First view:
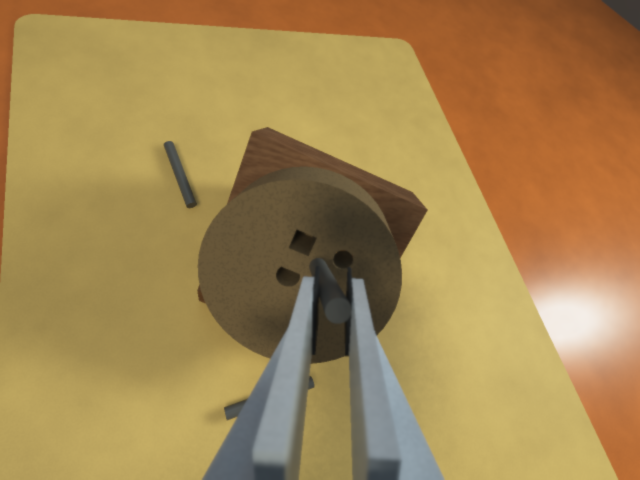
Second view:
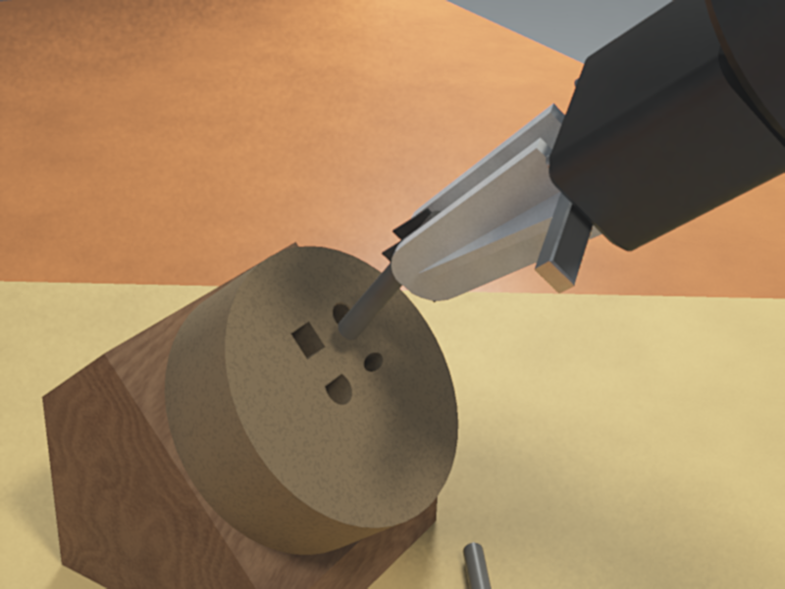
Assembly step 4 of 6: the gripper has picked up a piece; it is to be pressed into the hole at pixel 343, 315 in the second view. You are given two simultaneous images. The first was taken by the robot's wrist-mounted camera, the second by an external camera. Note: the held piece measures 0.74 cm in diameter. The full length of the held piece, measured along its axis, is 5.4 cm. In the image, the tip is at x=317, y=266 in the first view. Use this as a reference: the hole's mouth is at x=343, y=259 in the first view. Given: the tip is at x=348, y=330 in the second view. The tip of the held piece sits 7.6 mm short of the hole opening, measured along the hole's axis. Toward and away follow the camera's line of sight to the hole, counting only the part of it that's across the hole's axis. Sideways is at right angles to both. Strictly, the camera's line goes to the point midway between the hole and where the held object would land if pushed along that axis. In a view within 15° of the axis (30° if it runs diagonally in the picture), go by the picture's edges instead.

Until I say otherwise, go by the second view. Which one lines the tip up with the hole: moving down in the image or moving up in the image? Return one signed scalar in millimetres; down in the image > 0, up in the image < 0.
-4.8
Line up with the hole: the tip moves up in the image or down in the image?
up
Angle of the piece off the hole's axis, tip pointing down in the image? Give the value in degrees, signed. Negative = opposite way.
15.0
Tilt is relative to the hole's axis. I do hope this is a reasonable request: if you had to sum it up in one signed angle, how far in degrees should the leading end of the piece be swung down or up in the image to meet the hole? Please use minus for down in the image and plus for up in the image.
+15.0°
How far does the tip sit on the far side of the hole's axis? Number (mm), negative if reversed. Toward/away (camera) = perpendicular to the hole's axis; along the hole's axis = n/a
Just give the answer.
-9.7
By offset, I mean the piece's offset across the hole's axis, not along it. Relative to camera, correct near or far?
Far
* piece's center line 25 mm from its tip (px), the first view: x=325, y=282
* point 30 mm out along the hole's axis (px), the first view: x=343, y=293
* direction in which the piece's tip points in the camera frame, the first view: [-0.11, -0.15, 0.98]
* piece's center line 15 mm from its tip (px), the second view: x=372, y=301
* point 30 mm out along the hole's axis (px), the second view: x=404, y=279
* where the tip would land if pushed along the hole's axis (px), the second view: x=333, y=339
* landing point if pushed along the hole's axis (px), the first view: x=318, y=259
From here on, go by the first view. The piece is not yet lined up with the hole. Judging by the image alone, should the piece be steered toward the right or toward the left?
Toward the right
